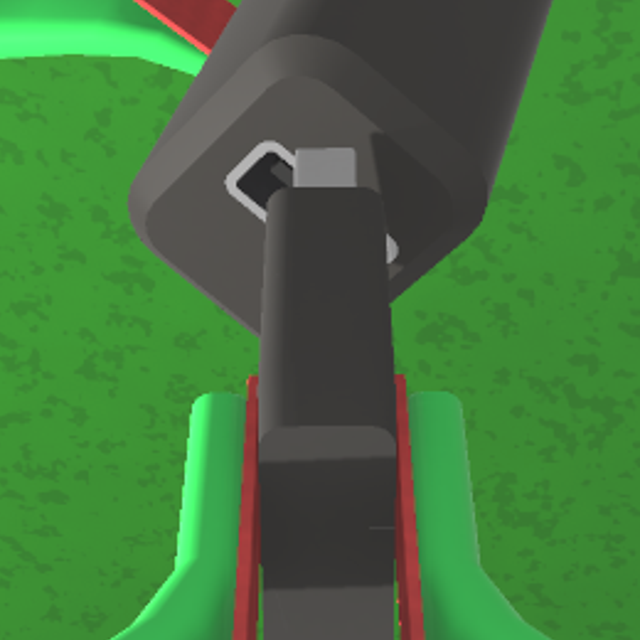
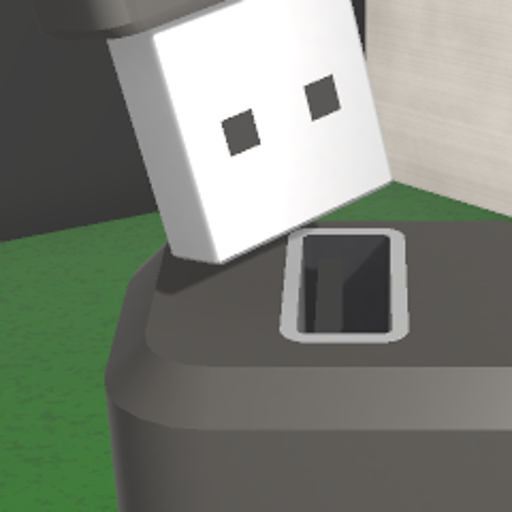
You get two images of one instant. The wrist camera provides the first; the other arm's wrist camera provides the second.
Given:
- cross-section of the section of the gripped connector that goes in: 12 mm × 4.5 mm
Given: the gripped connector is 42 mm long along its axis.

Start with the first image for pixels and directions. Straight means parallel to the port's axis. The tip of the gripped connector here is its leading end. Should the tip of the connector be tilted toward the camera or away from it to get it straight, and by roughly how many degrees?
Toward the camera, 11°
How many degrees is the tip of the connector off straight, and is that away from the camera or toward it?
11°, away from the camera
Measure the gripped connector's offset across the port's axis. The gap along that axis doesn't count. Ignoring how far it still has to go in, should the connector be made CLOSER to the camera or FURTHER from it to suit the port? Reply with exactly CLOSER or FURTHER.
FURTHER
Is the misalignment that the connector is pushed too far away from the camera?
No
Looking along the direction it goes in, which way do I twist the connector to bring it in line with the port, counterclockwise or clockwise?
Twist it 50° counterclockwise.
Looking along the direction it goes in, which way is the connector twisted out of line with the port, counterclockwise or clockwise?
It's twisted 50° clockwise out of line.
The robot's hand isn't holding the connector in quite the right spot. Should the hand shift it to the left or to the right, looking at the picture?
It should shift it to the left.
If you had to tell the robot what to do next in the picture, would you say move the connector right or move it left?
I'd say move it left.
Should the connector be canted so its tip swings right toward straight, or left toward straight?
Right
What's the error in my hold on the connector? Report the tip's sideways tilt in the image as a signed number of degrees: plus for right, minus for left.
-11°
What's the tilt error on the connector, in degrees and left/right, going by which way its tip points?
11° left
